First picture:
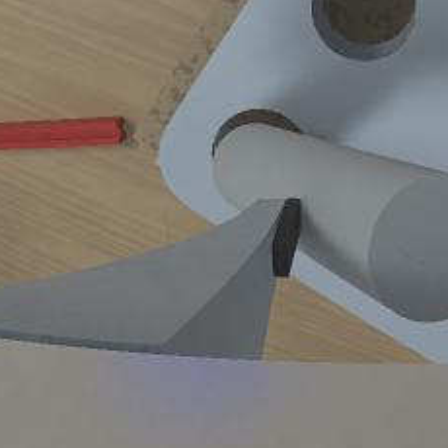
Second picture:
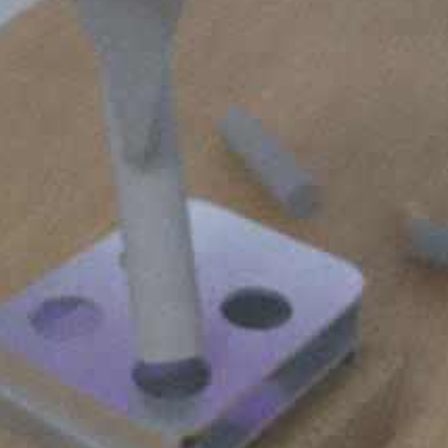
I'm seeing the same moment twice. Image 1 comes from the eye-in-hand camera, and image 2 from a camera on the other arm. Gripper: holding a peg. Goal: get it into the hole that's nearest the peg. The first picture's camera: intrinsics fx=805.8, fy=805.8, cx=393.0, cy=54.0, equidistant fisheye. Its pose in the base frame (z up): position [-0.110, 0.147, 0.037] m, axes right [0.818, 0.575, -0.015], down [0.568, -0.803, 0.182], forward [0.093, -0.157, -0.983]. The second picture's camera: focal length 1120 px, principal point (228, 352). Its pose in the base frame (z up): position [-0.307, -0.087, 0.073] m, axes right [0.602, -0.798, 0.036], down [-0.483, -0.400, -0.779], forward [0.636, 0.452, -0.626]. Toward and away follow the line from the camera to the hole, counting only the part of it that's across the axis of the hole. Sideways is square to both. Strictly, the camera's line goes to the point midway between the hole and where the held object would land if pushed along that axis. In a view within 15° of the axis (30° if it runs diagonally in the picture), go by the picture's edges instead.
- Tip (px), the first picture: (255, 167)
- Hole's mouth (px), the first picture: (260, 157)
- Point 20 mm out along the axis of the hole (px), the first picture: (245, 185)
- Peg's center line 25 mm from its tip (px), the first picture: (289, 183)
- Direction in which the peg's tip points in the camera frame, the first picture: [-0.44, 0.00, 0.90]
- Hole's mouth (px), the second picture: (171, 373)
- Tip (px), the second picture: (172, 354)
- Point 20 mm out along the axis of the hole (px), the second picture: (172, 321)
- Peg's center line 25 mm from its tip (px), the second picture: (161, 272)
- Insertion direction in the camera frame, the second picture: [-0.04, 0.78, 0.63]
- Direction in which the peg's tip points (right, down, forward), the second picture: [0.12, 0.97, 0.20]
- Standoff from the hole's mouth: 7.6 mm
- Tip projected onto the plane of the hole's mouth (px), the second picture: (171, 373)
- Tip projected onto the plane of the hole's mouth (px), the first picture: (260, 157)

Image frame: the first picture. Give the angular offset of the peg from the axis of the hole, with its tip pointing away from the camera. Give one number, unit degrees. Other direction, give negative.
22.9

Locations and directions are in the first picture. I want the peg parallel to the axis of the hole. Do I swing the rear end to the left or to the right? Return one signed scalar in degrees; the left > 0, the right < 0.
17.8
